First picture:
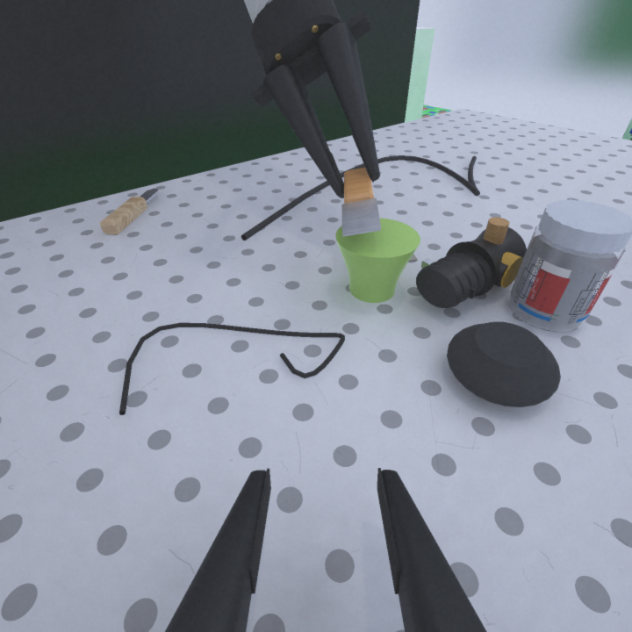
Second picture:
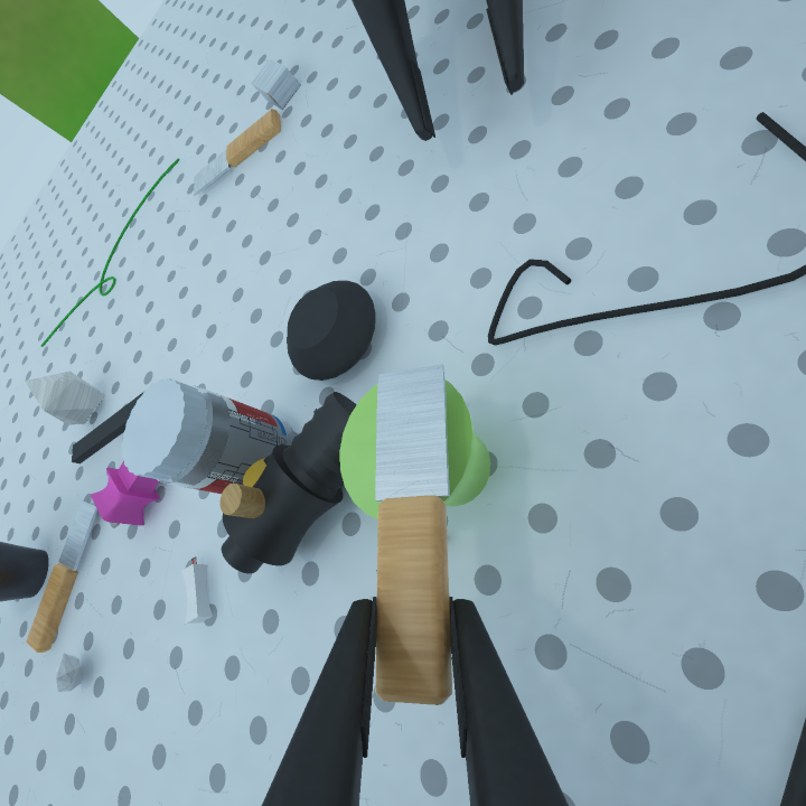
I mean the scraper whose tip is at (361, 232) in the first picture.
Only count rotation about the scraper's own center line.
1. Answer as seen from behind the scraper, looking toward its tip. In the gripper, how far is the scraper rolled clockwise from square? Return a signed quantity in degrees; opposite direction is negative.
-19
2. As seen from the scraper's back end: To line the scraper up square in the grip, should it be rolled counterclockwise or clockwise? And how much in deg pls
Clockwise, 19 deg
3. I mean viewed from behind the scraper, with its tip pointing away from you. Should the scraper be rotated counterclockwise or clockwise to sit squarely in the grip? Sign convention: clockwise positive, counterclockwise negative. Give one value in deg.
19
